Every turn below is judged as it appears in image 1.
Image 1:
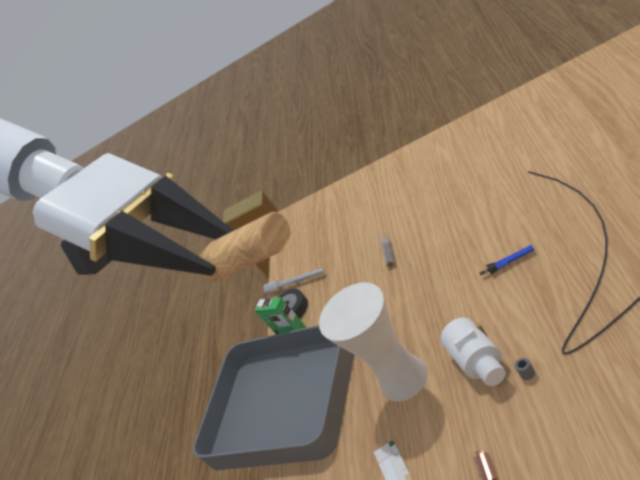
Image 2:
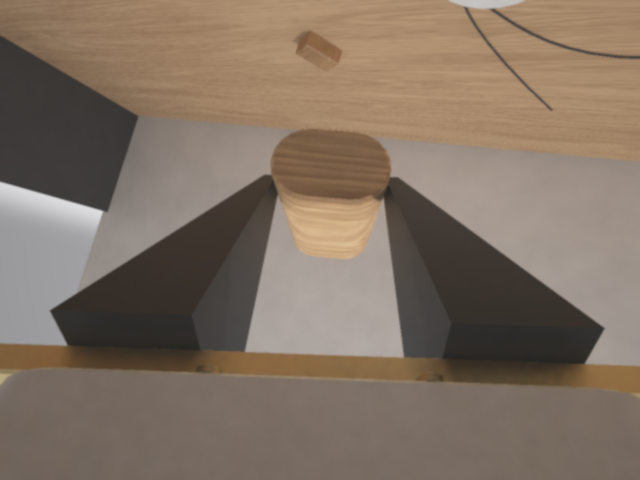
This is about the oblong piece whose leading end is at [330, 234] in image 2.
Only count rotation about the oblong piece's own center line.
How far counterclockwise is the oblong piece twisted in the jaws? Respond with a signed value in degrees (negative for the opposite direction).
4

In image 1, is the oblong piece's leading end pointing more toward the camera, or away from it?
toward

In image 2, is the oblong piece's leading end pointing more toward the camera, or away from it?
away

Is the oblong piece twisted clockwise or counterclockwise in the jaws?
counterclockwise
